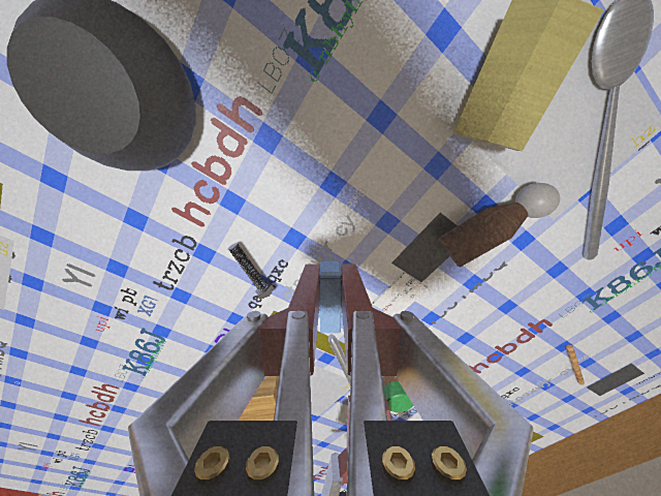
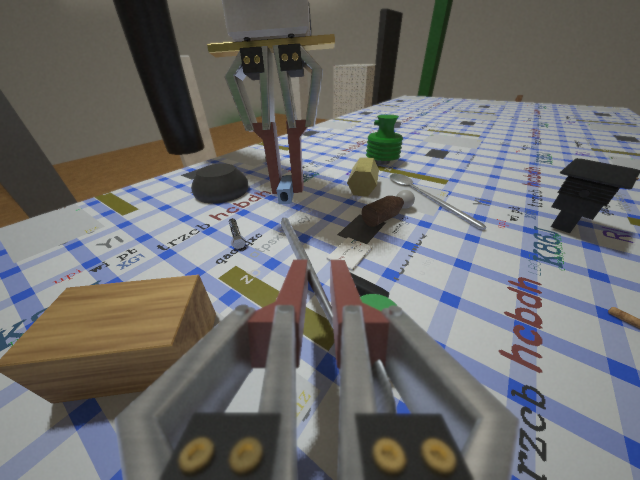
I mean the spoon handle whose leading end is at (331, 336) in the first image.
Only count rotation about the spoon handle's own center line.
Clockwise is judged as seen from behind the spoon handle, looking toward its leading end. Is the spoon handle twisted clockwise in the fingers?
Yes
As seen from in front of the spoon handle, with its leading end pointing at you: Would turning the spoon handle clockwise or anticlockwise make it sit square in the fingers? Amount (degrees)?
Clockwise, 18°
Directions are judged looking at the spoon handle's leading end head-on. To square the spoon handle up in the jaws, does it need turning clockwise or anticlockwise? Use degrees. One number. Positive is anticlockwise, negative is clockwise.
-18
